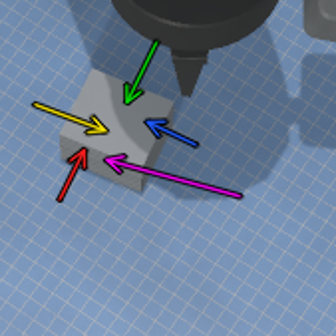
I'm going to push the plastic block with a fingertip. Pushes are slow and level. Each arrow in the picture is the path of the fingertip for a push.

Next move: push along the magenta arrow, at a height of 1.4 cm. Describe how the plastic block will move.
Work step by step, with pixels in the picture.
The push goes from (240, 196) to (106, 160).
In the picture, it goes mostly left.
The center of mass is at (116, 130).
The push's line passes below the center of mass.
Pushing left, below the center of mass, turns it clockwise.
Answer: It slides, and turns clockwise by about 30° (seen from above).
